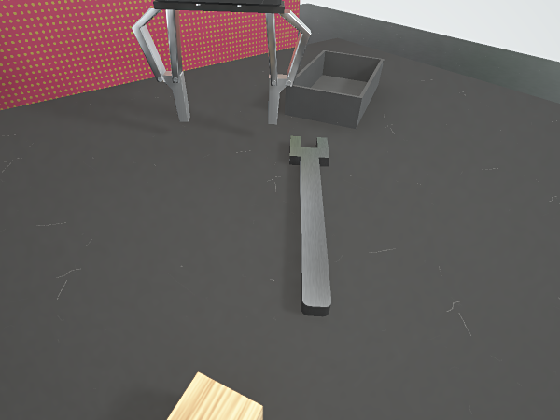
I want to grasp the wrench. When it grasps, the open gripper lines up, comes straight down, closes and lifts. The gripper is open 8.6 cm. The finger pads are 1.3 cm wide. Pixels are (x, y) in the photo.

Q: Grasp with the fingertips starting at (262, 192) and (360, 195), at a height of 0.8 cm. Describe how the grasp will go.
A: It's held firmly, and lifts cleanly.
